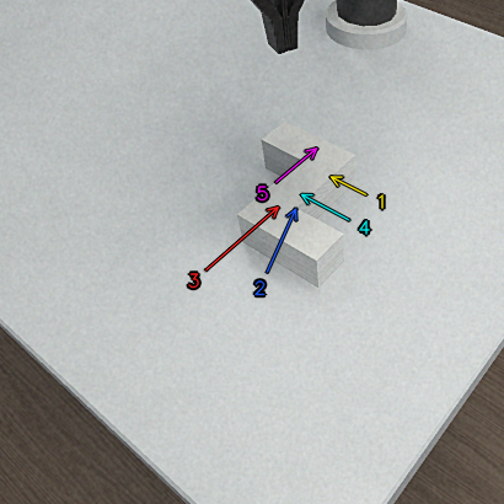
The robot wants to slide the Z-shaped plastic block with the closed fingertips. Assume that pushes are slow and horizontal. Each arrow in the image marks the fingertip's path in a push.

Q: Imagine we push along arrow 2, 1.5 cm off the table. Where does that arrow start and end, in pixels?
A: From (267, 272) to (295, 209)

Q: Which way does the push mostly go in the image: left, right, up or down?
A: up

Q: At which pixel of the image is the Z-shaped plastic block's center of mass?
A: (300, 197)

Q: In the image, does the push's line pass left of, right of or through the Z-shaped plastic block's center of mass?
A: Through it

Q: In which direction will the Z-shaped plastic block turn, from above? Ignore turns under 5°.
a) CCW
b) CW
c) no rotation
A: c
